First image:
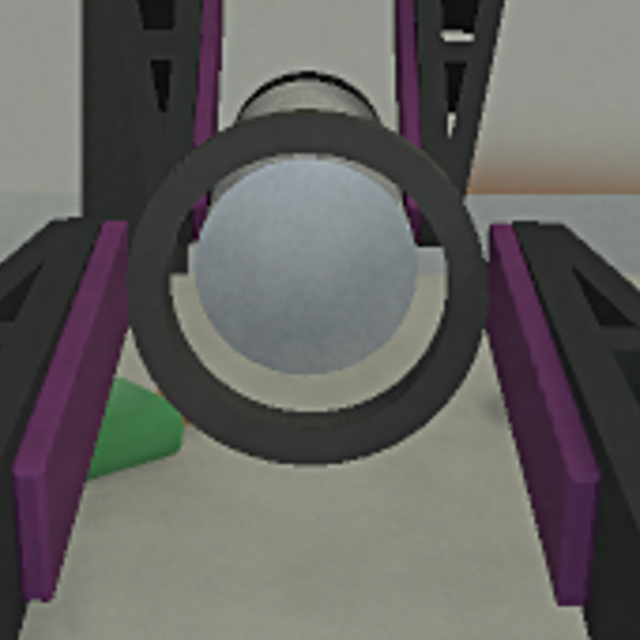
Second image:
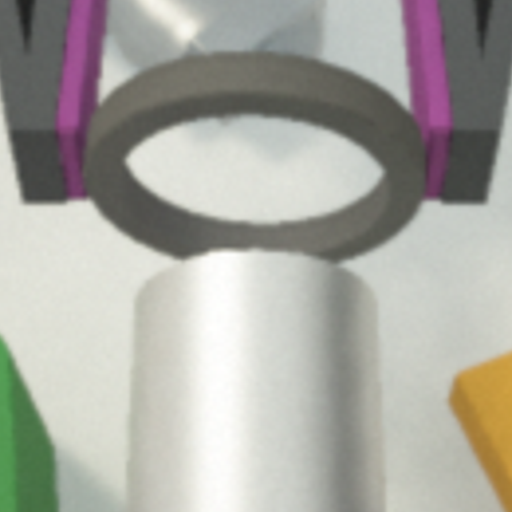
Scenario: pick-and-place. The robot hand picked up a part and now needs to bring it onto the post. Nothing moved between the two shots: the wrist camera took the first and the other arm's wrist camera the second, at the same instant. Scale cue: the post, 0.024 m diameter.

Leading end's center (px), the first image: (308, 280)
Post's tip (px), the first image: (306, 268)
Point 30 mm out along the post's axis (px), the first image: (305, 365)
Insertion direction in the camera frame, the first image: [0.00, -0.13, 0.99]
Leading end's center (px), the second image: (253, 194)
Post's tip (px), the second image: (255, 309)
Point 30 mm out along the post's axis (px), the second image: (255, 58)
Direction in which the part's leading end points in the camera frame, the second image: [-0.04, 0.91, -0.41]
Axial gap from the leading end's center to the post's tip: 11.8 mm
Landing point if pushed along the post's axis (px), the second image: (253, 299)
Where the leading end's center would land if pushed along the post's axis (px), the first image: (308, 249)

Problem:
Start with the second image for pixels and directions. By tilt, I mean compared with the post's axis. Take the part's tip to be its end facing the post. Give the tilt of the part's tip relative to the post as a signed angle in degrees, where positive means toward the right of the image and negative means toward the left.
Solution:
-2°

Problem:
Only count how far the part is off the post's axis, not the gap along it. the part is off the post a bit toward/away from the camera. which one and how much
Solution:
toward, 2.1 mm

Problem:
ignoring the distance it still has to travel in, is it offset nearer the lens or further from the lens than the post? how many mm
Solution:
nearer the lens, 2.1 mm

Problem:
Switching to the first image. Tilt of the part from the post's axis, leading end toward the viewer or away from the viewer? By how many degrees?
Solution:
0°
